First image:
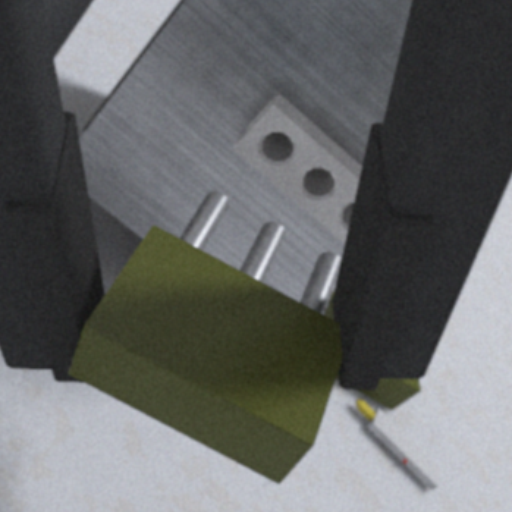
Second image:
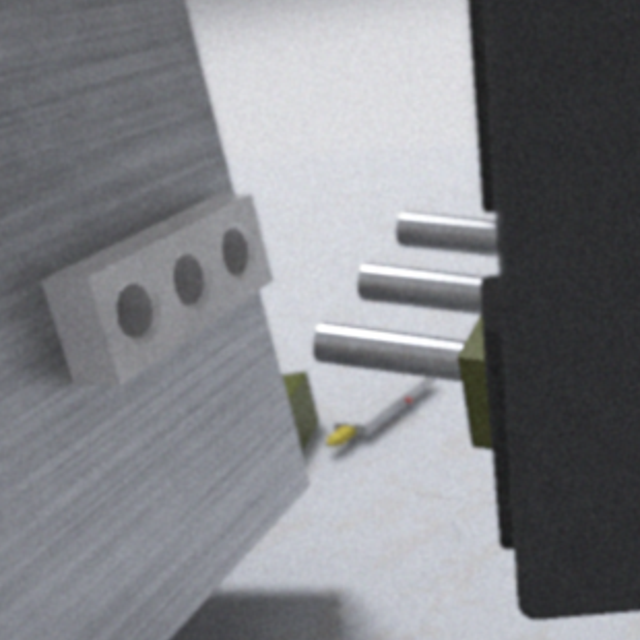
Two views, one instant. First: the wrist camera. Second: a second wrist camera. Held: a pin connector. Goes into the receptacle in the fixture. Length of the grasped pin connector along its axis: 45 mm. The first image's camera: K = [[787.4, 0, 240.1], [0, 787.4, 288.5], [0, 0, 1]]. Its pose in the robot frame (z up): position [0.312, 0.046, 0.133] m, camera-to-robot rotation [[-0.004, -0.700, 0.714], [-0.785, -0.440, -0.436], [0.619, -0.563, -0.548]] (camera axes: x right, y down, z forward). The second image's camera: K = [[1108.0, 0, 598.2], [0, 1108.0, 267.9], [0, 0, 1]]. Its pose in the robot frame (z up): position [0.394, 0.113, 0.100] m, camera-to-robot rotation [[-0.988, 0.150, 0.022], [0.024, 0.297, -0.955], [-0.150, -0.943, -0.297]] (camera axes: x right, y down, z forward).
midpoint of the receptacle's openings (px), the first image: (318,183)
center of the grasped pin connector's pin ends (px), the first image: (273,231)
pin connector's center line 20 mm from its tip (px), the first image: (239,301)
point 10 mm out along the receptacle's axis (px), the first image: (312,205)
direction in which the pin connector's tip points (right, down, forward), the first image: [0.32, -0.64, 0.70]
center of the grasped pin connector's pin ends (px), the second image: (365,281)
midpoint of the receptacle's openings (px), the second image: (193,279)
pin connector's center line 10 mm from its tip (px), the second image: (441,290)
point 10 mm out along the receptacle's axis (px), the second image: (258,273)
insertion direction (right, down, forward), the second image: [-0.96, 0.07, 0.26]
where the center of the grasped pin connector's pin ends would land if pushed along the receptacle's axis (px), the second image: (163,296)
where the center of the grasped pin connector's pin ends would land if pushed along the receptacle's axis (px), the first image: (294,164)
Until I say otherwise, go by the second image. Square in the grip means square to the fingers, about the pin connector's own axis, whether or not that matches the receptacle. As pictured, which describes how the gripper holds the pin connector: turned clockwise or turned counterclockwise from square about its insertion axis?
It's held turned clockwise from square.
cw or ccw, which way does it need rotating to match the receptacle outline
cw
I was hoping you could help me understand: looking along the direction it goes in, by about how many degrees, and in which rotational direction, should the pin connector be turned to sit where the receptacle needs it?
16° clockwise
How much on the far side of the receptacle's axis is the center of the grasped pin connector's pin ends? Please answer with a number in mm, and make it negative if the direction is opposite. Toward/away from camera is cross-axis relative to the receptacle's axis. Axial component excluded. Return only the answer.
-6.5
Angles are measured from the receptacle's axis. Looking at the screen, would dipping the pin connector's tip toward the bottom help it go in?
Yes
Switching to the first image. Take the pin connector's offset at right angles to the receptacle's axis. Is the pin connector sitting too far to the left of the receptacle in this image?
Yes
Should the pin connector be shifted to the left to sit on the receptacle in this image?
No
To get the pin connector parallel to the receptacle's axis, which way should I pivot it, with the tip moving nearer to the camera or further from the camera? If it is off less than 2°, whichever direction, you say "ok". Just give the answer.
further
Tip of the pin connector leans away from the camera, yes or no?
No
